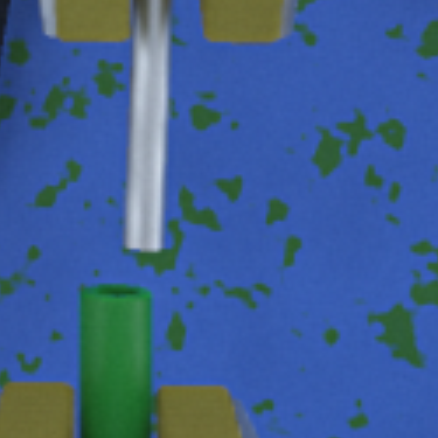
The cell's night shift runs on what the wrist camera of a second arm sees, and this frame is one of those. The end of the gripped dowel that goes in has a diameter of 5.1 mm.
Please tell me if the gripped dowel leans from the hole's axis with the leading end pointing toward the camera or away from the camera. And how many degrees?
0°

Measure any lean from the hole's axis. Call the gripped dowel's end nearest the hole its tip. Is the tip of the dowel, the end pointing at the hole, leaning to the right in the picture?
No

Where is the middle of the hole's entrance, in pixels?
x=115, y=290

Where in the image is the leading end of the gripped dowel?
x=143, y=246

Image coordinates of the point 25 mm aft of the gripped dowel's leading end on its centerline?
x=151, y=43

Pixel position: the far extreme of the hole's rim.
x=116, y=286

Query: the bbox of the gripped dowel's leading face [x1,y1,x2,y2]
[122, 242, 163, 250]

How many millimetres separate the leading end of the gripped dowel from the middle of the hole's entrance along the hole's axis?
5.8 mm

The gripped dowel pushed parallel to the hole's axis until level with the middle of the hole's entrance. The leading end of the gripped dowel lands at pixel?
x=143, y=295

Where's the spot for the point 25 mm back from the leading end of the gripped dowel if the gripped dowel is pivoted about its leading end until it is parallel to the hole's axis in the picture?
x=142, y=43
